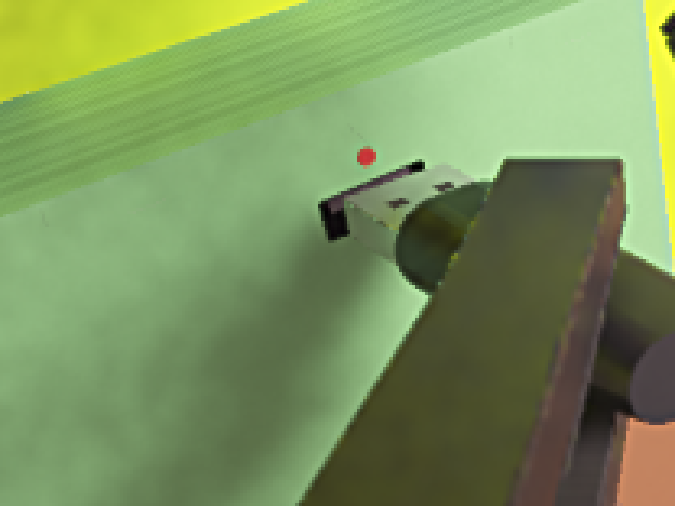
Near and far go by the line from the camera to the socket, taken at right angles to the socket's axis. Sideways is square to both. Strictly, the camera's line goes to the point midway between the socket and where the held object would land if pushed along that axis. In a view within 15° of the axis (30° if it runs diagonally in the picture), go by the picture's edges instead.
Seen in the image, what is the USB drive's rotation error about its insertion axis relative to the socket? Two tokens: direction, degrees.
clockwise 4

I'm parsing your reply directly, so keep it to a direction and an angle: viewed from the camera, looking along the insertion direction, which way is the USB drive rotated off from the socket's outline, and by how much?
clockwise 4°

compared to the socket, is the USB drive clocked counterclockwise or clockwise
clockwise

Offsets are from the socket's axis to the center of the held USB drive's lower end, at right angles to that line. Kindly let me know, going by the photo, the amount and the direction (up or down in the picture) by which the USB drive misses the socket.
Up, 1 mm

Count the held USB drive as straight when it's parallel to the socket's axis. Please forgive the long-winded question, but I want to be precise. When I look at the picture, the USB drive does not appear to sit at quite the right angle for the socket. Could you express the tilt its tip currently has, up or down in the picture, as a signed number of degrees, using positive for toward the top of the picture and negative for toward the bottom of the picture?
-2°

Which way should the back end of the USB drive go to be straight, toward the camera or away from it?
Away from the camera, by 4°.

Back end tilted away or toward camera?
toward

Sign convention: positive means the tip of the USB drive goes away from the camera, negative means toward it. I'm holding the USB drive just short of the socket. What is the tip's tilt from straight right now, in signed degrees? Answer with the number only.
4
